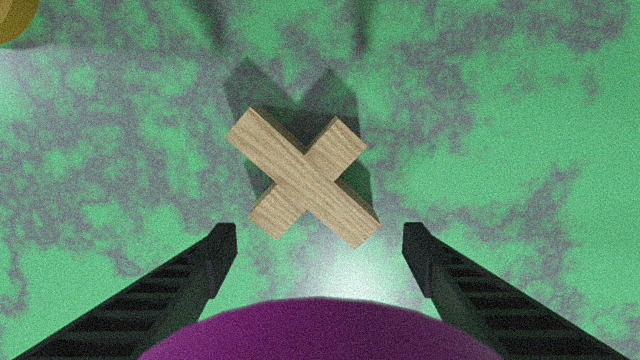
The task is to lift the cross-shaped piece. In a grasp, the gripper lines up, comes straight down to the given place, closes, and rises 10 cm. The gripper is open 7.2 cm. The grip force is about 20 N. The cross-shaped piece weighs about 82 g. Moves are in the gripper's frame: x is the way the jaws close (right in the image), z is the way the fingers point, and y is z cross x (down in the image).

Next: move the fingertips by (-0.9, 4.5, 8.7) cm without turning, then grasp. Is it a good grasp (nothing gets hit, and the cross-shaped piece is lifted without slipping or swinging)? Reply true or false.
false
